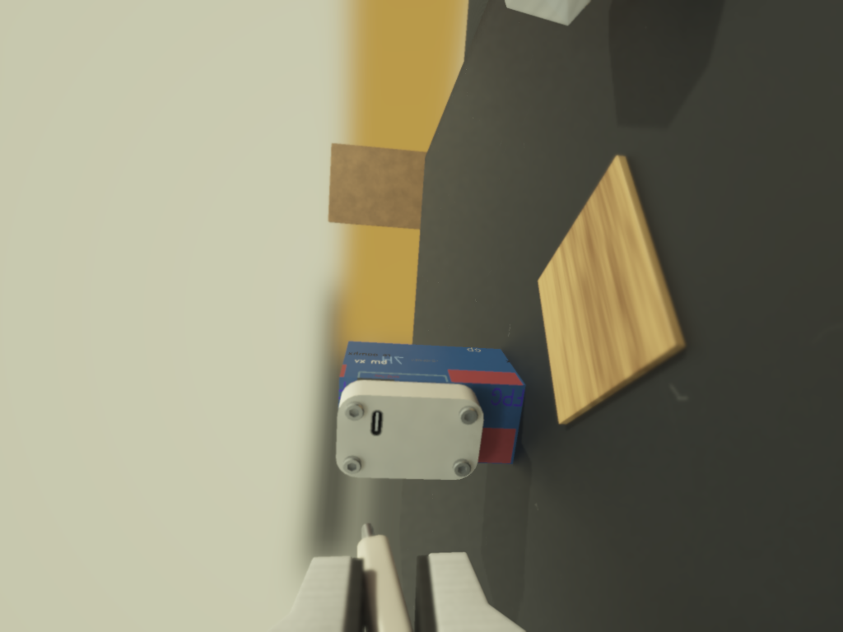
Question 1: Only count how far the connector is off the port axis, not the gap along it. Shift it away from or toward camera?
Toward
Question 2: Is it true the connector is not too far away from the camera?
No
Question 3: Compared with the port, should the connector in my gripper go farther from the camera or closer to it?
It should go closer to the camera.
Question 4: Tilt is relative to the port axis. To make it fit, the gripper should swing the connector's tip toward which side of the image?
Right
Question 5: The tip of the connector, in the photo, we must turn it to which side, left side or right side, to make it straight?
right
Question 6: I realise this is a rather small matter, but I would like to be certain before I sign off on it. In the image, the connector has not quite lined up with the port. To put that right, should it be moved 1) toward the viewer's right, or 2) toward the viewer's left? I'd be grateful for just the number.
1
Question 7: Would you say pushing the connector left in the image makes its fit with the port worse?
Yes
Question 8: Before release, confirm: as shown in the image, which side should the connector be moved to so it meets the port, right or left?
Right
